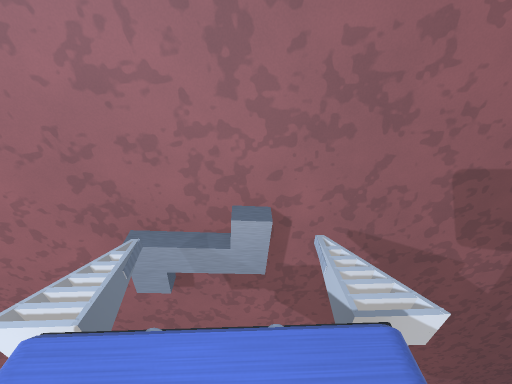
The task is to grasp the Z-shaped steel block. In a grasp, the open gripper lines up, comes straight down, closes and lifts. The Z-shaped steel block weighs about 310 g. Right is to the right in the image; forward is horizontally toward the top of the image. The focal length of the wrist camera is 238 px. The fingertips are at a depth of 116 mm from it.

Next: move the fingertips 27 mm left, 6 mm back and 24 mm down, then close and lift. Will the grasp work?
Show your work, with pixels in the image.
Open fingertips: (112, 220) and (257, 217)
Their height above the table: 4 mm
Way in: a finger hits the Z-shaped steel block at (259, 224).
Answer: No.

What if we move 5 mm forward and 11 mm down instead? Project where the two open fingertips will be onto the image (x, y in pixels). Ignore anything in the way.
(147, 220) and (310, 217)
